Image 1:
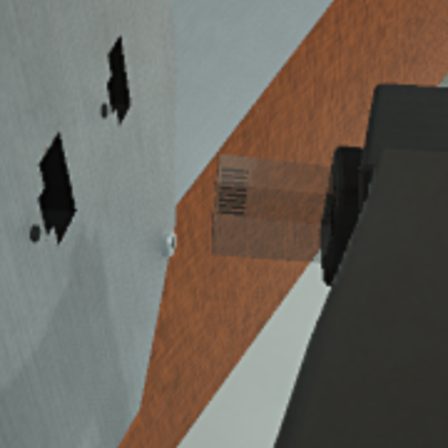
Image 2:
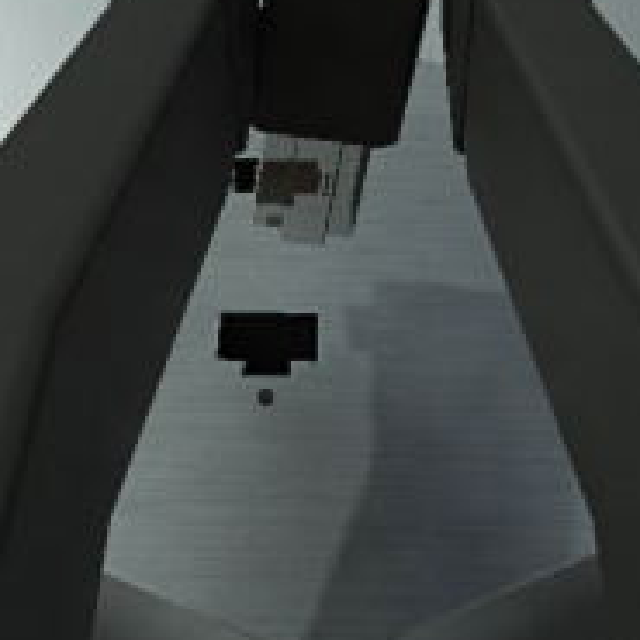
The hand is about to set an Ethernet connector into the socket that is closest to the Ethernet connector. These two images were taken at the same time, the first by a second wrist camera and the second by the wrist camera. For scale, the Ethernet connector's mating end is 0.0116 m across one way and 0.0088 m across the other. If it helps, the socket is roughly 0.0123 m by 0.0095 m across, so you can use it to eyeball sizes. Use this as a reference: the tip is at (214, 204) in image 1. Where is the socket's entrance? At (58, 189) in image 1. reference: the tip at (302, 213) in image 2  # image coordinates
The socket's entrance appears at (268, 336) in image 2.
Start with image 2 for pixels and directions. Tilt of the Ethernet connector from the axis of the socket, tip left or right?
left
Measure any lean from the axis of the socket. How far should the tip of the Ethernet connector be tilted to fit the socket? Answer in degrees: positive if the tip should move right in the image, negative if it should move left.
+6.8°
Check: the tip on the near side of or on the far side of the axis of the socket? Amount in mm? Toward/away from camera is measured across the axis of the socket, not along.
far side, 3.8 mm
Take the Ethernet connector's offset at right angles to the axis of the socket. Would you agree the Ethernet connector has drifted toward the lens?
No
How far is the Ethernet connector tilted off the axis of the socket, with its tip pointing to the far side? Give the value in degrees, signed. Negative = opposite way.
-6.8
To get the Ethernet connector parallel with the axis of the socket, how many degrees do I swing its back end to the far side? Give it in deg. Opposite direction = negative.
-6.8
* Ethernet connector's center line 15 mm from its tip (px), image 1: (328, 215)
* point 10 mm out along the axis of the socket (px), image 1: (143, 195)
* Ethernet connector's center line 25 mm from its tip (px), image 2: (336, 32)
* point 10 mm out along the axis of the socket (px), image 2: (269, 282)
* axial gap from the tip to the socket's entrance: 17.7 mm
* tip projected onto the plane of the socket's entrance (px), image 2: (298, 311)
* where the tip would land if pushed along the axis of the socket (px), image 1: (73, 195)
